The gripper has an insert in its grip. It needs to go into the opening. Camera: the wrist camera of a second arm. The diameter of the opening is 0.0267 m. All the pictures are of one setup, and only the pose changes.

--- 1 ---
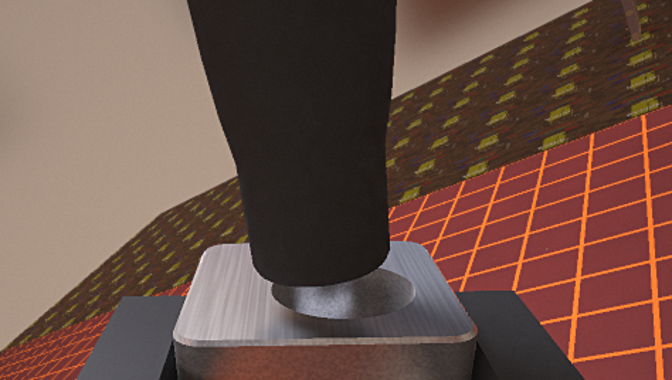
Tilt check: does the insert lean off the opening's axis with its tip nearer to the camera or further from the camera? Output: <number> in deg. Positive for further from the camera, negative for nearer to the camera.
3
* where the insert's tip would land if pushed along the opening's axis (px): [320, 301]

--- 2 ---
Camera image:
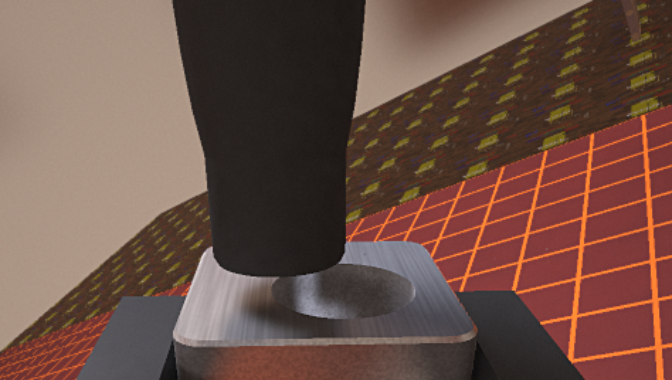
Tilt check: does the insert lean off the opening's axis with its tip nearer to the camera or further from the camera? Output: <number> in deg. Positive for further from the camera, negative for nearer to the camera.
-2
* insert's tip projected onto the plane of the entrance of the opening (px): [280, 292]
